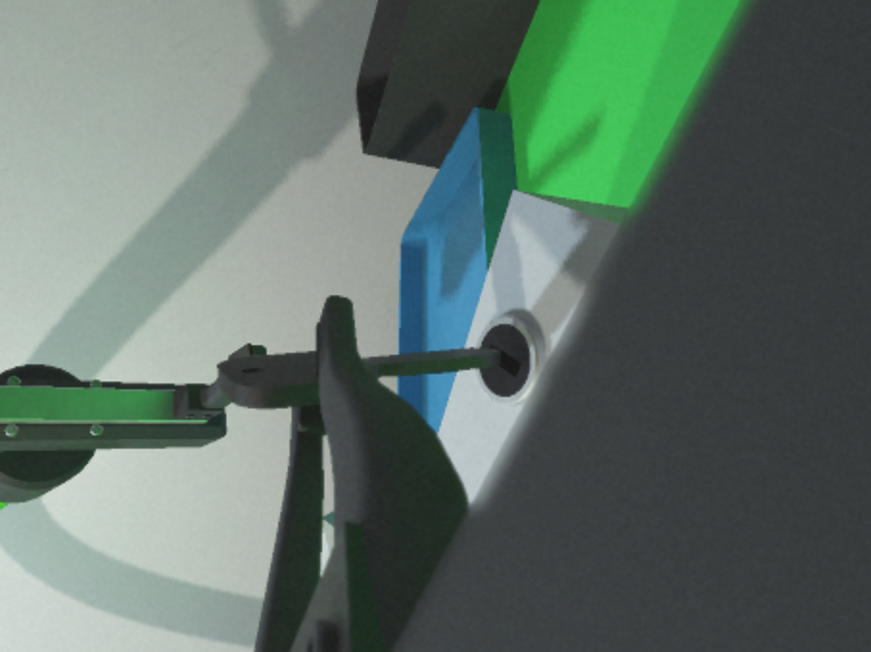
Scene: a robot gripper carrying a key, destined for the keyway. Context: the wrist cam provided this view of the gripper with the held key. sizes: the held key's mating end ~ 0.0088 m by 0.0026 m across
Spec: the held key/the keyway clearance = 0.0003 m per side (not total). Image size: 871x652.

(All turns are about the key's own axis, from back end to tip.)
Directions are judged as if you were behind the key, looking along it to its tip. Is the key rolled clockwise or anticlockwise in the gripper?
Anticlockwise
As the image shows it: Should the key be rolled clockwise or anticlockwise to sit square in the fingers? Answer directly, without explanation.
Clockwise
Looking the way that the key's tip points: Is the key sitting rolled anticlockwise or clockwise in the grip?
Anticlockwise
